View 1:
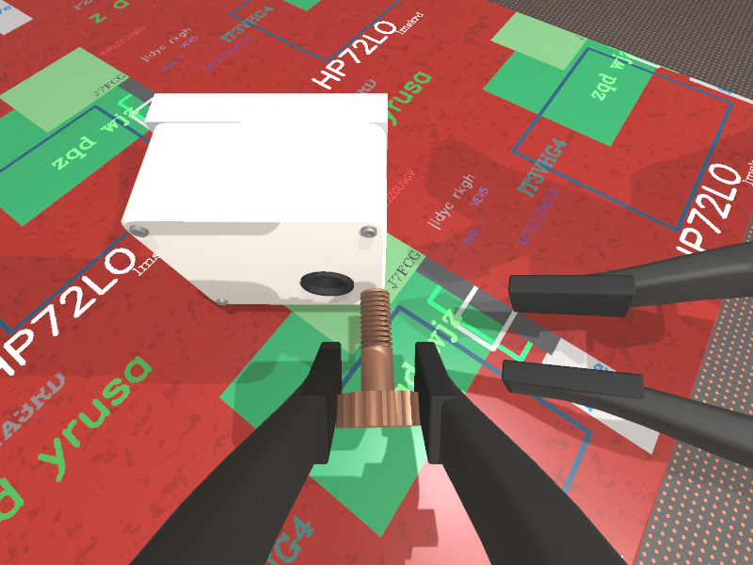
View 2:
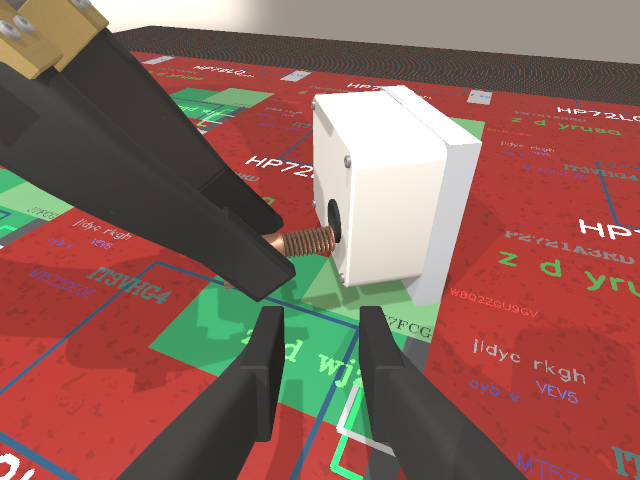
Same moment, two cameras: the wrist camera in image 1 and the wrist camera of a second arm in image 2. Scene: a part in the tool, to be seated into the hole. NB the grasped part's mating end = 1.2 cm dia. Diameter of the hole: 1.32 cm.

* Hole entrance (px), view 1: (327, 286)
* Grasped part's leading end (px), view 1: (375, 293)
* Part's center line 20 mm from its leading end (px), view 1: (376, 344)
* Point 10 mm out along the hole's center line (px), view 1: (325, 309)
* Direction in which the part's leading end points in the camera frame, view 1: [-0.03, -0.92, 0.40]
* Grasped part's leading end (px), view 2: (332, 238)
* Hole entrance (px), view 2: (332, 221)
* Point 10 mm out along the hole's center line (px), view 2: (312, 223)
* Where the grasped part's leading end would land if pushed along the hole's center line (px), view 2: (342, 237)
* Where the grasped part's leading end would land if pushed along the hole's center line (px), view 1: (375, 282)

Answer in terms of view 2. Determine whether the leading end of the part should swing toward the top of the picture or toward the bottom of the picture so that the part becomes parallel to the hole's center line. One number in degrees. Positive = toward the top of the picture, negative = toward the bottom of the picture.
-1

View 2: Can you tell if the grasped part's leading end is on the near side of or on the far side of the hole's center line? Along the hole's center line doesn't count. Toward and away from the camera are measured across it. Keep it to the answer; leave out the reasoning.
Near side

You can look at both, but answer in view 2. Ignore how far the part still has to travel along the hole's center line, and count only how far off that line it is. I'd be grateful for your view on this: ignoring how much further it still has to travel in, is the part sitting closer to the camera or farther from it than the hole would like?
closer
